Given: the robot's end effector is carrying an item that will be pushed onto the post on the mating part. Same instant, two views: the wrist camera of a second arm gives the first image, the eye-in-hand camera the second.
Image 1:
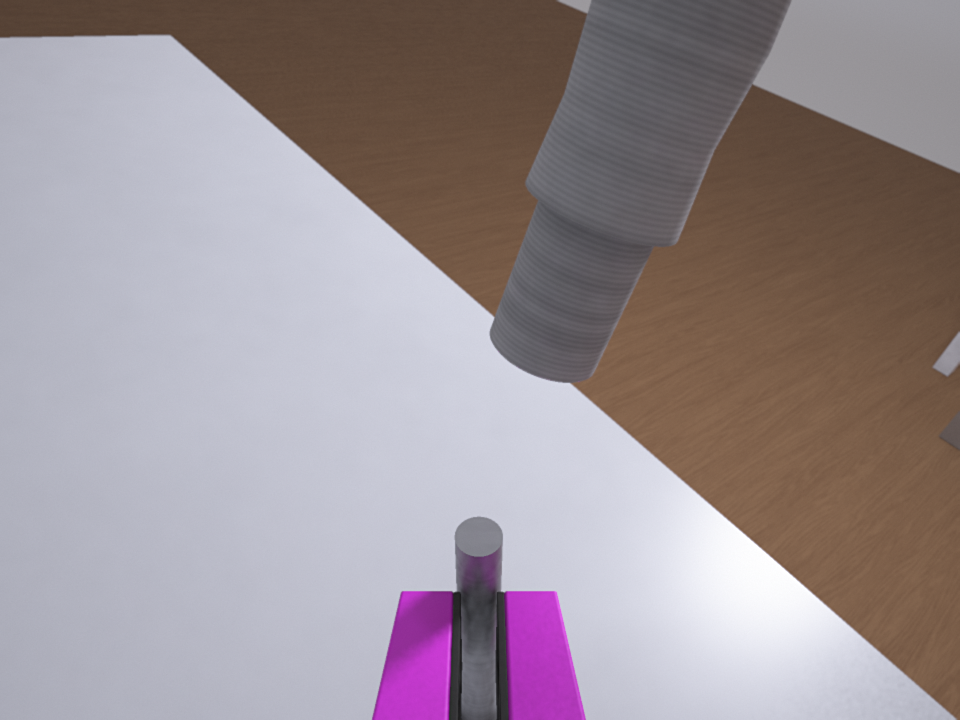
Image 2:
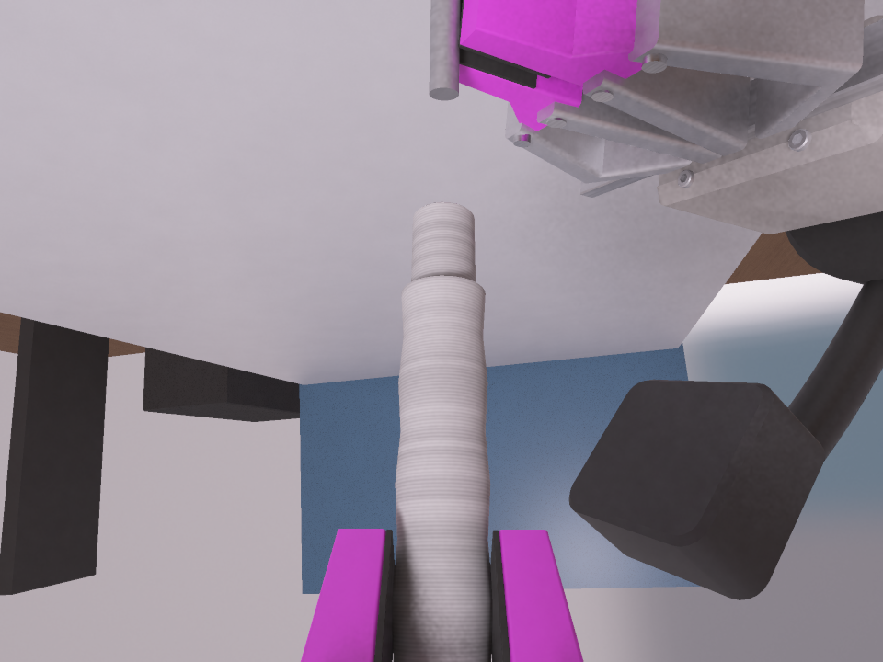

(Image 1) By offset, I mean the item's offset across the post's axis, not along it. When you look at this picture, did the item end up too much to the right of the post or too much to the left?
right
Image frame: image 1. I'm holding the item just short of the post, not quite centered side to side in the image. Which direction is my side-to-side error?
Rightward.
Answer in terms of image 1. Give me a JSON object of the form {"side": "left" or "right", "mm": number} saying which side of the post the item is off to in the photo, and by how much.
{"side": "right", "mm": 6.3}
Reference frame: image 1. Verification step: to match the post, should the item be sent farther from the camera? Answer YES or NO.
NO
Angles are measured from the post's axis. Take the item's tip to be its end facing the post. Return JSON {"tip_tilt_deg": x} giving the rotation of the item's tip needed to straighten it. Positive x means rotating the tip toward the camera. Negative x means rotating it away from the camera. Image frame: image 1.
{"tip_tilt_deg": -9}
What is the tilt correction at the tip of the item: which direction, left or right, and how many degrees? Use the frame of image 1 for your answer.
Right, 17°
